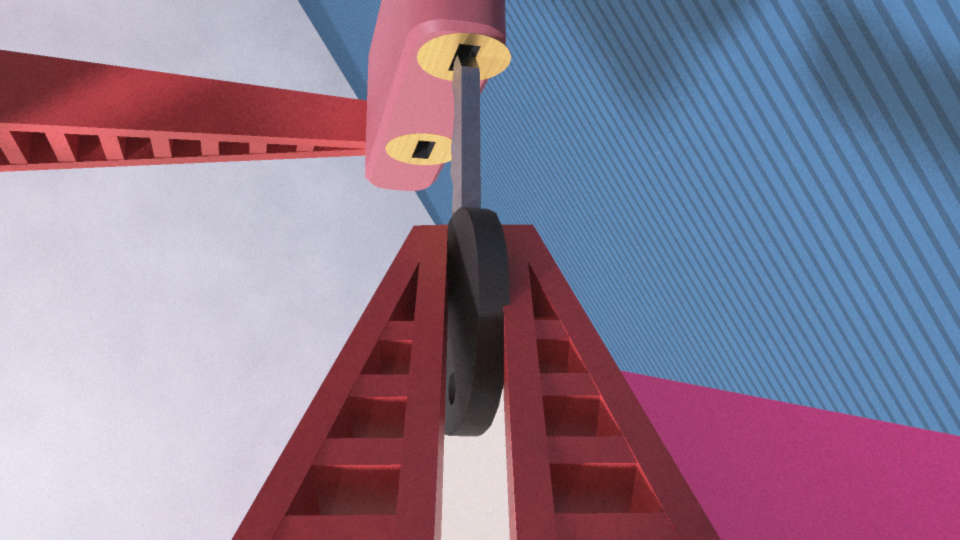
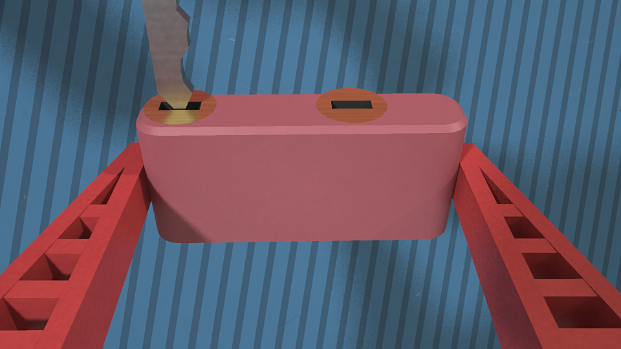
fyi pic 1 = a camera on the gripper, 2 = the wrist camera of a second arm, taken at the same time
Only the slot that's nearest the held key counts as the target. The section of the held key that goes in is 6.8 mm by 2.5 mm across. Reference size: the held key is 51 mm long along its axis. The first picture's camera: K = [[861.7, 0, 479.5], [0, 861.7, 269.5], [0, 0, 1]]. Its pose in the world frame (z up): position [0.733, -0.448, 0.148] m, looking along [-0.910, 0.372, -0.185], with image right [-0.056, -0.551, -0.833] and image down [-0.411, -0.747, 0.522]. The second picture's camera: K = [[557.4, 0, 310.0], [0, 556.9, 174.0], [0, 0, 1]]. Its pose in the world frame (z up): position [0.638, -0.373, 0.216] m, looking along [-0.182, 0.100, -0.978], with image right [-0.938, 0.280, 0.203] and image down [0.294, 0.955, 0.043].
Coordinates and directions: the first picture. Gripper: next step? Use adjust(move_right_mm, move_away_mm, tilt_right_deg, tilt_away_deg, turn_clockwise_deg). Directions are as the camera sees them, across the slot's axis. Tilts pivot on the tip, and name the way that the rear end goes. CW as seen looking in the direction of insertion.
adjust(-0.1, -0.1, 0, 0, 0)
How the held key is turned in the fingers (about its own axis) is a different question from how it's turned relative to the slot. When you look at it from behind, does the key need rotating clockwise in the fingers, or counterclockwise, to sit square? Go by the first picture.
counterclockwise
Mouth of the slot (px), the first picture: [464, 58]
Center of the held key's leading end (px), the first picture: [464, 59]
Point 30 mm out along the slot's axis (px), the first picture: [464, 269]
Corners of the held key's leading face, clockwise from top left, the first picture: [457, 54], [475, 57], [471, 64], [454, 62]
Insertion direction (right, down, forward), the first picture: [-0.01, -0.96, 0.28]
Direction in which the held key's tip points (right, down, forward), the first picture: [-0.01, -0.96, 0.28]
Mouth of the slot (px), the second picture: [180, 106]
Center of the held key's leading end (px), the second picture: [180, 104]
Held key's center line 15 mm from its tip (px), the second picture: [168, 23]
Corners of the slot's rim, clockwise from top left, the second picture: [161, 102], [201, 101], [199, 110], [158, 110]
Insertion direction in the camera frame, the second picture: [-0.01, 0.81, 0.59]
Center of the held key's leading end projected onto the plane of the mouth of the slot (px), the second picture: [180, 105]
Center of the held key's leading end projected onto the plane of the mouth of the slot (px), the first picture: [464, 58]
